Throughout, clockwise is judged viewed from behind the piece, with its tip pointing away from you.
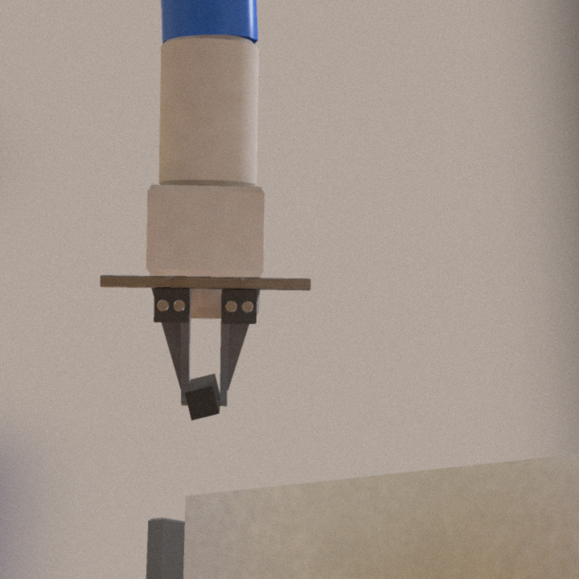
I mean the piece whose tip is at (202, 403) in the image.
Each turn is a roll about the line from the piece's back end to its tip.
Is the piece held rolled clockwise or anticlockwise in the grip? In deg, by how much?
14° clockwise
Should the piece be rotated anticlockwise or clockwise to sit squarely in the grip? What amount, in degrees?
14° anticlockwise
